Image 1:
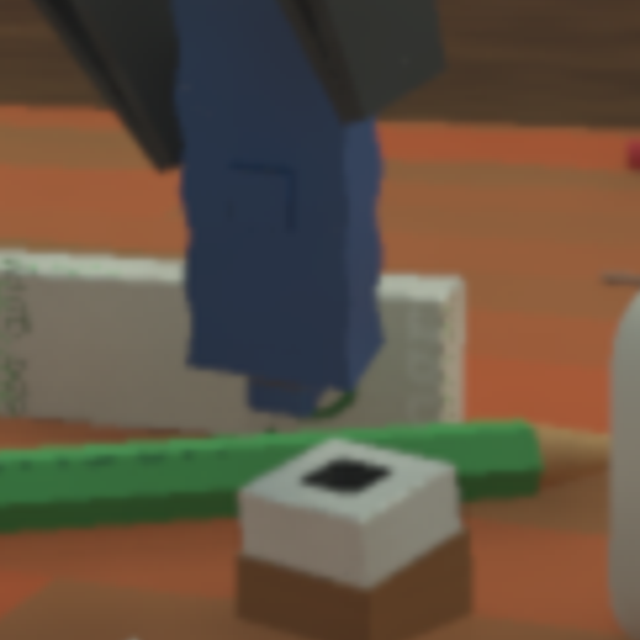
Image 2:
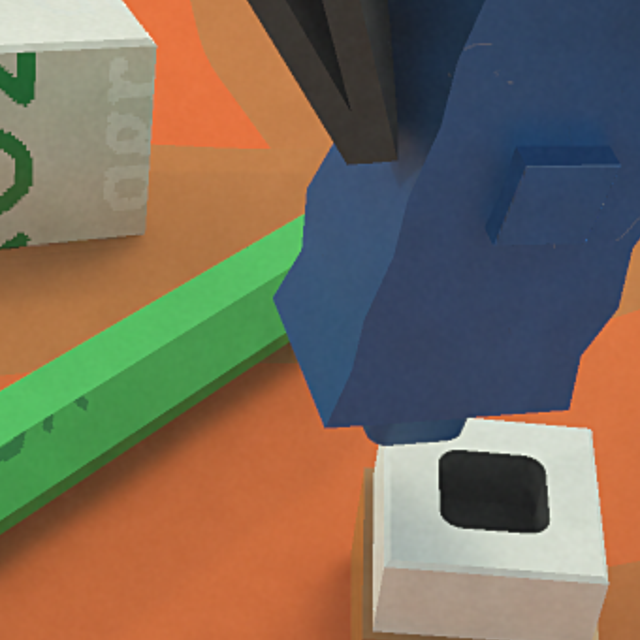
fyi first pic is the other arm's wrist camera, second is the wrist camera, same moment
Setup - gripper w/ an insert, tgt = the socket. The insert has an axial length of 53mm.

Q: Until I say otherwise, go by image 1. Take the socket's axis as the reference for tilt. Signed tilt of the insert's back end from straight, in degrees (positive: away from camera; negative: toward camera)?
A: -8°

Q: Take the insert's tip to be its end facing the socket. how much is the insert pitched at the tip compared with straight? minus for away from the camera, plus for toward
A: -8°

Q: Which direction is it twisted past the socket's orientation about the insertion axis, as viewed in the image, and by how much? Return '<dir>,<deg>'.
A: counterclockwise,20

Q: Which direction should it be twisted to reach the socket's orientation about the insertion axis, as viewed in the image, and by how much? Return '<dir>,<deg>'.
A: clockwise,20

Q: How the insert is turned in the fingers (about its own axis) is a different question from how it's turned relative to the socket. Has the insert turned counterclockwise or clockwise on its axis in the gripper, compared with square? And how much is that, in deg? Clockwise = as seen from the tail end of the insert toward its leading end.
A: 20° counterclockwise

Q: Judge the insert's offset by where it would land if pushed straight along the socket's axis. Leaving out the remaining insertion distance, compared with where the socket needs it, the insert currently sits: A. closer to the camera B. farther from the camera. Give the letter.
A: B

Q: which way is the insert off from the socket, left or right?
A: left

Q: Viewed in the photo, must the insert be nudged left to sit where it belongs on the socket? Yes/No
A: No

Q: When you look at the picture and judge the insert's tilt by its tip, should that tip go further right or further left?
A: The tip should go further right.

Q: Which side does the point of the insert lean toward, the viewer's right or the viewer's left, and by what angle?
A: The viewer's left, 4°

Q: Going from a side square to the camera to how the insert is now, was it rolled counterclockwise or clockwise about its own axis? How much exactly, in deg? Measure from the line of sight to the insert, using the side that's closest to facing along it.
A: Unclear from this view: probably between 30° clockwise and 6° counterclockwise. A closer look or another angle would help.

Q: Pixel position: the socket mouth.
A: [346, 476]

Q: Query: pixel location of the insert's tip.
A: [286, 399]

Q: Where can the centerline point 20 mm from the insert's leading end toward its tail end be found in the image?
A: [283, 234]

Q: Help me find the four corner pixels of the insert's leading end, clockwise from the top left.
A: [265, 379], [330, 389], [309, 420], [242, 410]

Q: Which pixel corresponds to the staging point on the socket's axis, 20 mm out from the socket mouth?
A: [329, 301]

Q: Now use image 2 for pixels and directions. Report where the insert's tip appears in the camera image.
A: [401, 406]

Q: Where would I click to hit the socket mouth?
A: [493, 491]

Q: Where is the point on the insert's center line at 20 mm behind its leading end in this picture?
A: [480, 206]

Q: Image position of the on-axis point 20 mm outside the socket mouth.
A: [539, 290]

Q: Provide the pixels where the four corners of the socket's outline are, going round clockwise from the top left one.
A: [437, 447], [544, 457], [551, 535], [440, 526]

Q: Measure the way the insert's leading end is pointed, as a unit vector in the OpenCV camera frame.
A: [-0.31, 0.68, 0.67]

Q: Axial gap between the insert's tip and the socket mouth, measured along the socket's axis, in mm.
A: 7.1 mm

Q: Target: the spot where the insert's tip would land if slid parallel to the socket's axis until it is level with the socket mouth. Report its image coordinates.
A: [389, 474]

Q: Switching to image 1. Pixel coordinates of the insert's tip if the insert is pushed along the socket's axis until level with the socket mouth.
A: [293, 460]

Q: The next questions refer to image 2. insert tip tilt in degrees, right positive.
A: -8
